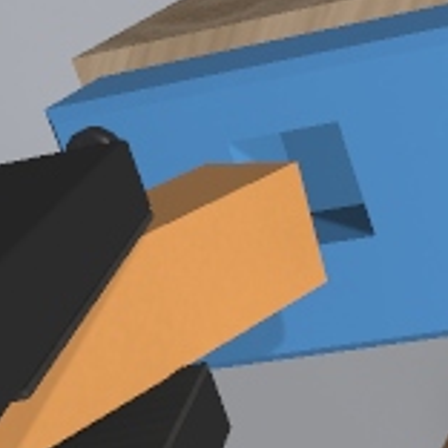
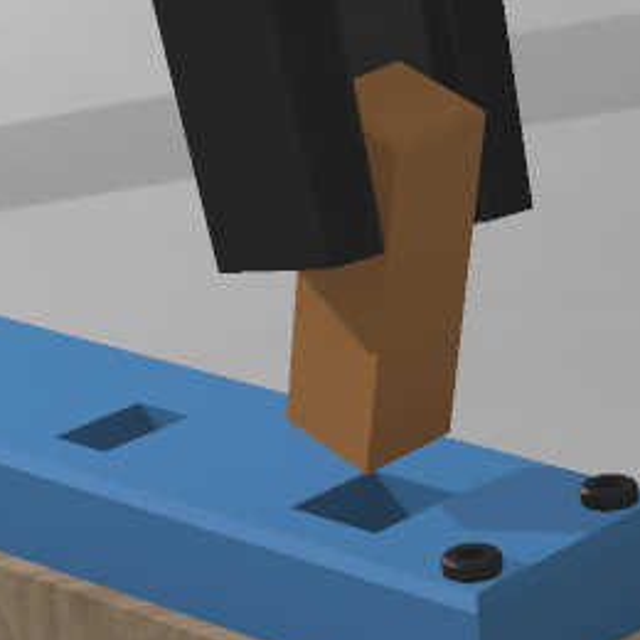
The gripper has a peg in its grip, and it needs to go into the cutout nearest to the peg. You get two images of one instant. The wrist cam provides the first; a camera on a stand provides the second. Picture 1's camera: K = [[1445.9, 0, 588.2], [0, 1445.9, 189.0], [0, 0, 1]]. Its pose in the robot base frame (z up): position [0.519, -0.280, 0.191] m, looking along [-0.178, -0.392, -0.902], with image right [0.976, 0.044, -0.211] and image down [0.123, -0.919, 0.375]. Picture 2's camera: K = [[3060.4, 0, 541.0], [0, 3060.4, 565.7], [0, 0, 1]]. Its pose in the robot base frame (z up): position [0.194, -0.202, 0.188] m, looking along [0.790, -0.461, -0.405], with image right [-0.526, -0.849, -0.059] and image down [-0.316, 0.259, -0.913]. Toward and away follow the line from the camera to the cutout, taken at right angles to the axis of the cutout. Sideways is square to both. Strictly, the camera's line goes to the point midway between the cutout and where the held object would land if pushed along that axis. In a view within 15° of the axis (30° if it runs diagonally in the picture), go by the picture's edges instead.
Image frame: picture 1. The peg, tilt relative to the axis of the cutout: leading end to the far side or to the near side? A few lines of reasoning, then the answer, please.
Leading end at (269,219)
20 mm back along its center line: (114,300)
If it were straight, that would be at (173,312)
The difference has a component of 39.0 px to the far side
At about 9.27 px/mm, that's 39.0 / 9.27 = 4.2 mm
Its rear end leans asin(4.2 / 20) = 12° that way, so its leading end points to the near side
Final answer: near side

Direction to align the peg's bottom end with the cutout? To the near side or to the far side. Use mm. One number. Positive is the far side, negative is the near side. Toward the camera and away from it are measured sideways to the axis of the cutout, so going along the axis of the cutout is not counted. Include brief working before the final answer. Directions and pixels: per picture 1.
Picture 1: leading end at (269,219), cutout at (301,189)
Picture 2: leading end at (367,430), cutout at (374,500)
Let g be the gap along the axis, d the offset away from picture 1's camera, and s the offset downward in picture 1
s ≈ 0.0 mm
In picture 1 it looks 4.3 mm out along the axis: 0.54 g + 0.84 d = 4.3
In picture 2 it looks 7.4 mm out along the axis: 0.92 g - 0.1 d + 0.37 s = 7.4
Solving: g = 8.0 mm, d = 0.0 mm
Final answer: 0.0

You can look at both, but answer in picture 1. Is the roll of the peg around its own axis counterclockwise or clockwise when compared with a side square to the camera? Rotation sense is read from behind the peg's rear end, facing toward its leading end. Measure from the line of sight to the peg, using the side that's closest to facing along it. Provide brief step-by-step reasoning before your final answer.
Across its leading end, its midline runs from (255,166) to (283,271)
Square to the camera, that would run from (242,170) to (296,269)
So it's rolled about 20° clockwise
Final answer: clockwise

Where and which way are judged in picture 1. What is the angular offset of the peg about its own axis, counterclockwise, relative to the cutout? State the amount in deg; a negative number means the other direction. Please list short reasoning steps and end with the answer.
Across its leading end, its midline runs from (255,166) to (283,271)
Matched to the cutout, that would run from (253,166) to (284,271)
So it's rolled about 3° clockwise
Final answer: -3
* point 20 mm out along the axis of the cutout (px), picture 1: (214,272)
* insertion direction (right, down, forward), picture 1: [0.21, -0.38, 0.90]
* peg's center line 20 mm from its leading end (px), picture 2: (382,272)
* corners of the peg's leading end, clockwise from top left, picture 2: (294,425), (369,388), (441,436), (366,474)
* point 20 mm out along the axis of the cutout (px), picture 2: (358,323)
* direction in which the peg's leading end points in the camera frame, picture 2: [-0.11, 0.78, 0.62]
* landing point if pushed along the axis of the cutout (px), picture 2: (374,500)
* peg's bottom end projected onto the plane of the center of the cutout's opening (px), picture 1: (301,189)

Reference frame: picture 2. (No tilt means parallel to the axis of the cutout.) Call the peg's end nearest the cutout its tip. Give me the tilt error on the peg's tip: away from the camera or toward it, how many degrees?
Away from the camera, 15°

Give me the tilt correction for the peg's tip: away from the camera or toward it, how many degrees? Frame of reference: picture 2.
Toward the camera, 15°

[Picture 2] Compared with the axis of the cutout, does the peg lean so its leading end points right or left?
left

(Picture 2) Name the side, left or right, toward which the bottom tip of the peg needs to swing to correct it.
right
